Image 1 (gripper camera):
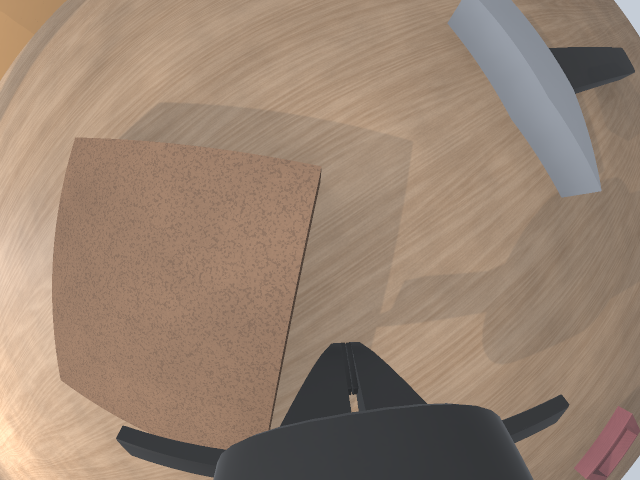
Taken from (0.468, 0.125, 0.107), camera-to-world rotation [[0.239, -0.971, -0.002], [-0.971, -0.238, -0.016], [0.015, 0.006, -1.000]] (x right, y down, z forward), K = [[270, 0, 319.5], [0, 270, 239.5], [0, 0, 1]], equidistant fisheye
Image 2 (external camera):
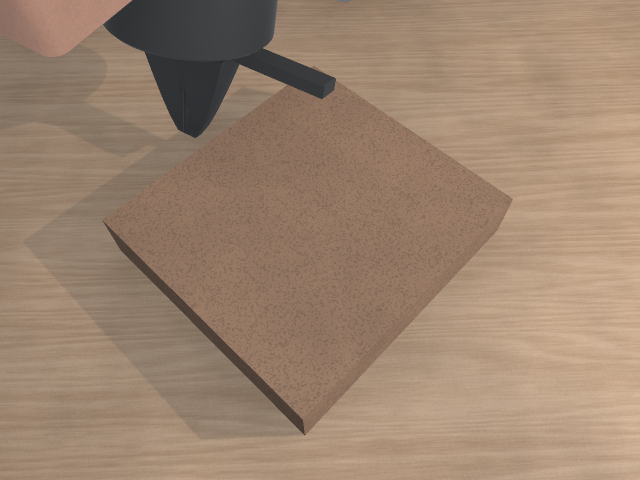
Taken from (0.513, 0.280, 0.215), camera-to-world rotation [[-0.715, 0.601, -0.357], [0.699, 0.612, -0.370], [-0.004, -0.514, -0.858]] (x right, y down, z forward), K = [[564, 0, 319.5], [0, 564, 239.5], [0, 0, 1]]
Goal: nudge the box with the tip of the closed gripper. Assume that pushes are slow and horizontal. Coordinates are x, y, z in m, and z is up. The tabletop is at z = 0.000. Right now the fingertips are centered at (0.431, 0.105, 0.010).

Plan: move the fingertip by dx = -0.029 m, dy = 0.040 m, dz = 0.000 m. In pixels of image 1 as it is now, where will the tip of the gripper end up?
(232, 382)

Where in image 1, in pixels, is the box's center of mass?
(152, 301)

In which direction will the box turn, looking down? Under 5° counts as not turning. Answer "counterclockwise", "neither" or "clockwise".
clockwise

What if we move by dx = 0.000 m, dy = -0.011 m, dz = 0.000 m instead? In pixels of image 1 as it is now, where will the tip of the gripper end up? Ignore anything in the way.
(373, 350)
